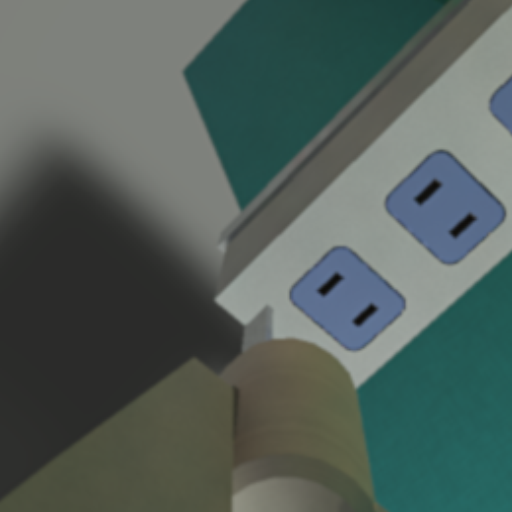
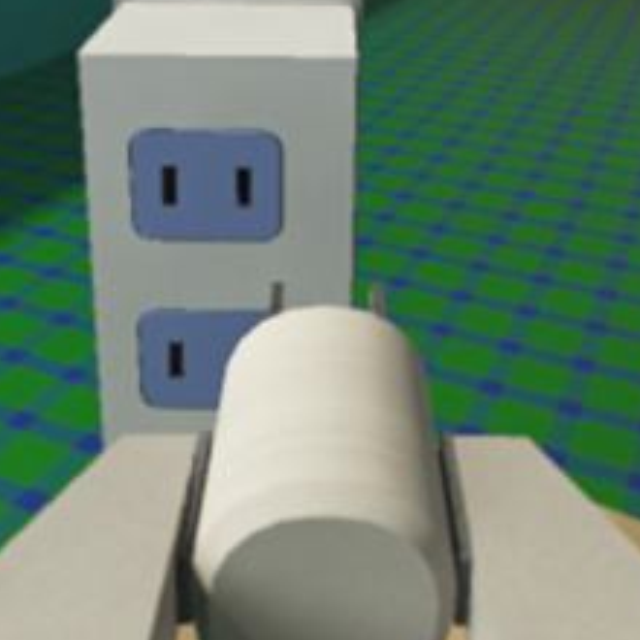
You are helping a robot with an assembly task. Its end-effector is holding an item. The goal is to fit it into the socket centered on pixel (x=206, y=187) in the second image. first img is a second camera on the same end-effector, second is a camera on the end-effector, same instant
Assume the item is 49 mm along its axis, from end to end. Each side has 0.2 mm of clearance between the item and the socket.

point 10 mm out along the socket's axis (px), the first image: (351, 319)
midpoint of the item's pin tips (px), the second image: (327, 302)

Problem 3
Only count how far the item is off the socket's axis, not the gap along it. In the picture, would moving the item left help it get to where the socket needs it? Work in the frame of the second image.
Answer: Yes
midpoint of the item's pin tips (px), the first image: (283, 336)

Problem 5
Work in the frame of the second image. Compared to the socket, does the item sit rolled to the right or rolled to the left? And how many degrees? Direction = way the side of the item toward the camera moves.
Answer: 0°
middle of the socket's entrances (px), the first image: (347, 299)
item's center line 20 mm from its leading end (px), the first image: (283, 400)
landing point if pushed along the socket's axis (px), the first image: (283, 253)
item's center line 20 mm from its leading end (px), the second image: (326, 398)
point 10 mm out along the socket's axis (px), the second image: (198, 212)

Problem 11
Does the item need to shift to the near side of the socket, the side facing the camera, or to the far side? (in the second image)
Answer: far

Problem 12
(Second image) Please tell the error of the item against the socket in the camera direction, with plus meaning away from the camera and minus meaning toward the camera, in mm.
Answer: -5 mm
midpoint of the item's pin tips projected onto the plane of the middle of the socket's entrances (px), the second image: (329, 177)

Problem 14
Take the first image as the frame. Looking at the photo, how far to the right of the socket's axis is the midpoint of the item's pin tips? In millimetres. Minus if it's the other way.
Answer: -15

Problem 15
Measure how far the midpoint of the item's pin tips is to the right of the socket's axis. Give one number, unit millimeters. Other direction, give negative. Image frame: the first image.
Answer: -15
